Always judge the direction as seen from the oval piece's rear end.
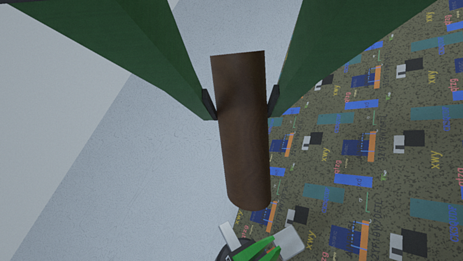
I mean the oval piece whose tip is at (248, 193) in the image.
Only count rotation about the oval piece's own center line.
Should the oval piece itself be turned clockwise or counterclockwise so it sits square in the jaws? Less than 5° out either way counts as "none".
clockwise
